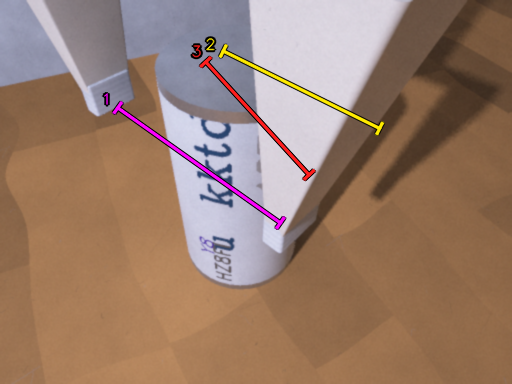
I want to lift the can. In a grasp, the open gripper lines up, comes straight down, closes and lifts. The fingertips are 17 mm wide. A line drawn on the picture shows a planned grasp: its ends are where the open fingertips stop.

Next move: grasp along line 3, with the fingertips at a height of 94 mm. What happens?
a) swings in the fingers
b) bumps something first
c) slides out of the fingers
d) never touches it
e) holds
e
